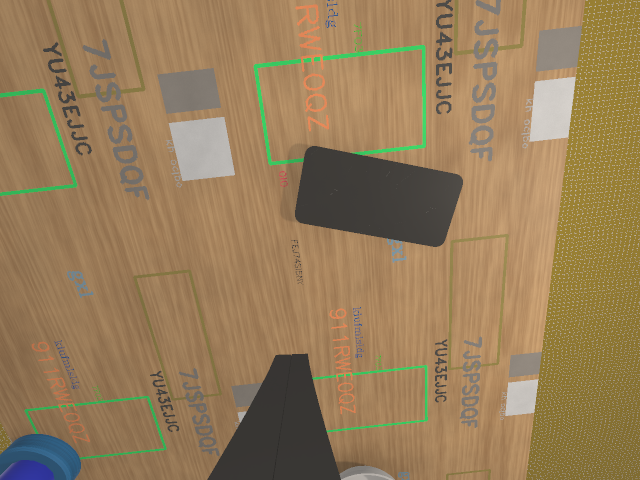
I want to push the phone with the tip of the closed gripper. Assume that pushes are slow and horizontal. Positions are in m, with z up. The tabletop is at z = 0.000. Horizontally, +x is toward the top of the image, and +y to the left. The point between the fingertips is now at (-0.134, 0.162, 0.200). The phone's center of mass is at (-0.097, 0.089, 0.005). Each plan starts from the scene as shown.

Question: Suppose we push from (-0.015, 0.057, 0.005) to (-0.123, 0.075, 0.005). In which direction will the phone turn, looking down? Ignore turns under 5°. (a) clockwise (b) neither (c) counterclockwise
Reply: a

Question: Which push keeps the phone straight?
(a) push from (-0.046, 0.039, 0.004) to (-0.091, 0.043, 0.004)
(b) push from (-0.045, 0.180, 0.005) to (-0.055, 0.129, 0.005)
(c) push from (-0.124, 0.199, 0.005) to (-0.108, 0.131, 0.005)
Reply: (c)

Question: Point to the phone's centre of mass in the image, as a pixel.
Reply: (377, 198)

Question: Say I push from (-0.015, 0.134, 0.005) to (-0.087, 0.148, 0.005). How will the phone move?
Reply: It slides, and turns counterclockwise by about 25° (seen from above).

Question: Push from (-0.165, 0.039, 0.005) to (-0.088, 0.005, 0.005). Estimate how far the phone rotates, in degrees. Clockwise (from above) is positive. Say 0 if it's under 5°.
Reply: -34

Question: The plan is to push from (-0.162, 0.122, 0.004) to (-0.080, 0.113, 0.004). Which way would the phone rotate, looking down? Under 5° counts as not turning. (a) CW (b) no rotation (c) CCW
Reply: a

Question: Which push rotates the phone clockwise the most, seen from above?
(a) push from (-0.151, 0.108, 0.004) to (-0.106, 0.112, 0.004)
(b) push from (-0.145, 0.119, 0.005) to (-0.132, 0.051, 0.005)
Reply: (a)

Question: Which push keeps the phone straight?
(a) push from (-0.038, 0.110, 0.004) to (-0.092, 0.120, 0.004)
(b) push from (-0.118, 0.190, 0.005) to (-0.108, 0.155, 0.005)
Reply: (b)

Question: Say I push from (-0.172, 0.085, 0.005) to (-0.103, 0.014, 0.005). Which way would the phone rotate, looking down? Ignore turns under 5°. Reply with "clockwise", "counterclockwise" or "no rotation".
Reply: counterclockwise

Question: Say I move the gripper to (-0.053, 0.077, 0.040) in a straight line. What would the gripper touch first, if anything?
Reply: Nothing

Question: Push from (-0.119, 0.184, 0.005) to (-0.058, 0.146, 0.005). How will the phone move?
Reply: It slides, and turns clockwise by about 25° (seen from above).
